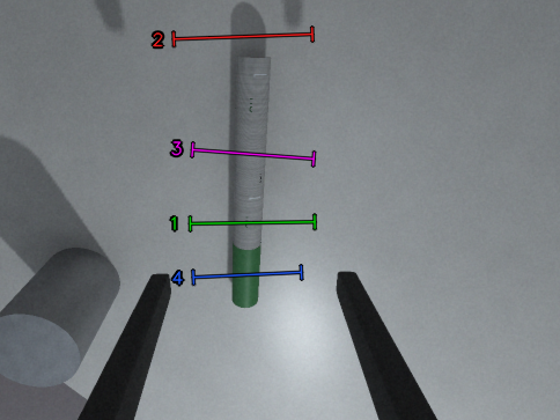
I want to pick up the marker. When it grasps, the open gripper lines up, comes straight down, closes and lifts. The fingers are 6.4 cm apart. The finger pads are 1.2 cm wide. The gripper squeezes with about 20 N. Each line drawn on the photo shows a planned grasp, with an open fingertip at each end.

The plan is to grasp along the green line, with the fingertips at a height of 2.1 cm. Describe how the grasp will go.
The fingers miss it, and close on air.
